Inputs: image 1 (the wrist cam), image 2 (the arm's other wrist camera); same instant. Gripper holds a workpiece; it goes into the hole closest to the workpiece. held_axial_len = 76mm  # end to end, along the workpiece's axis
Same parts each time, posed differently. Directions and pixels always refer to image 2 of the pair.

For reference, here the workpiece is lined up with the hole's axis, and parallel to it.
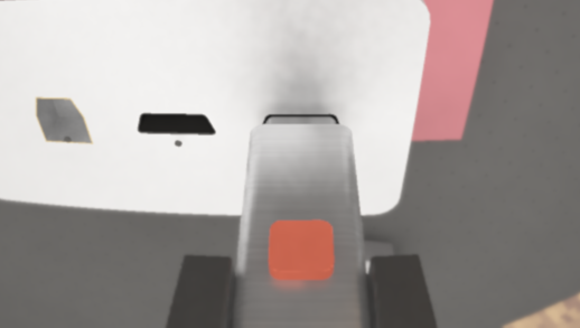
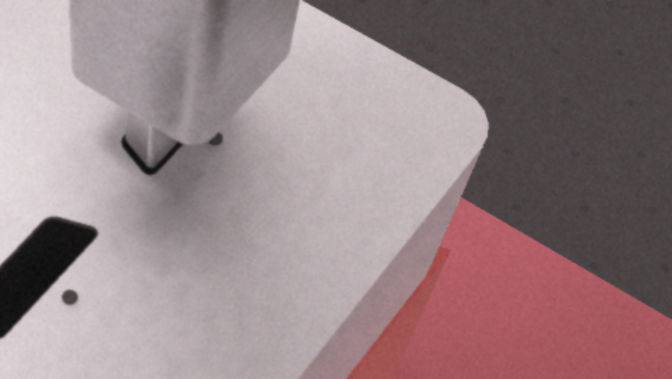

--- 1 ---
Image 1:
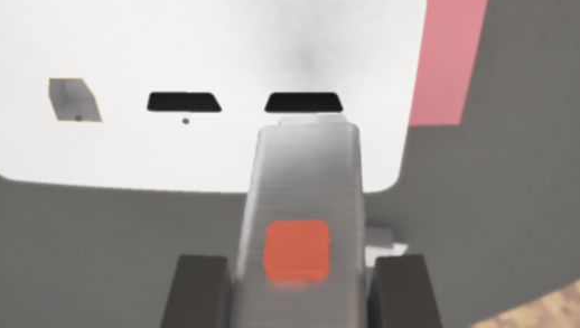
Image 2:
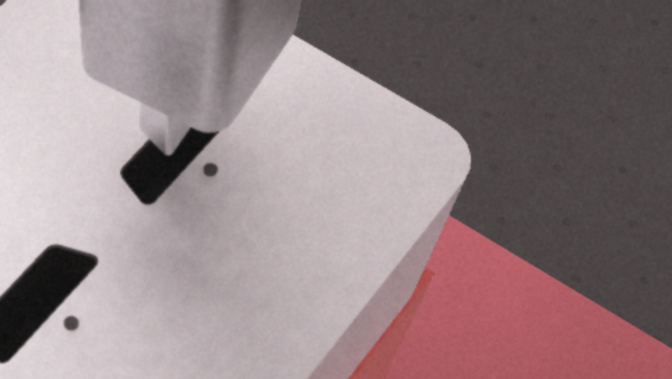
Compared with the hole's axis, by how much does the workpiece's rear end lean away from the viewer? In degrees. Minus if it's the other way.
-3

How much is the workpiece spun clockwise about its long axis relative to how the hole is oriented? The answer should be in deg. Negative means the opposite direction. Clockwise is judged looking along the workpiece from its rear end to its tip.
-6
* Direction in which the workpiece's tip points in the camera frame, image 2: [0.02, 0.40, 0.92]

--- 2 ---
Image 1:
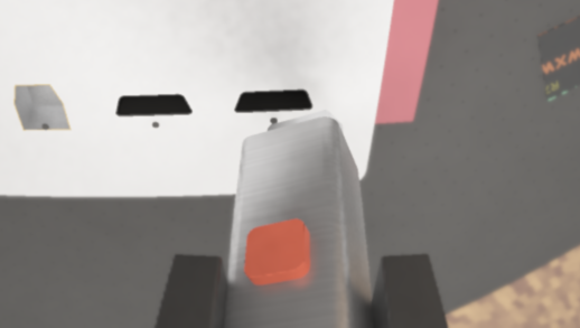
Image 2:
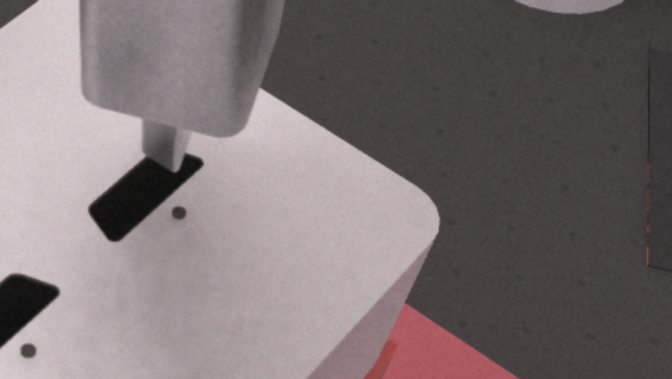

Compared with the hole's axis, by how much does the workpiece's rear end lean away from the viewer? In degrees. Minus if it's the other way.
-6

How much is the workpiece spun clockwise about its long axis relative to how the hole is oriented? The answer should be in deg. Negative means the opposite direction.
-22
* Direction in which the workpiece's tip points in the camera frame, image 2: [0.00, 0.44, 0.90]
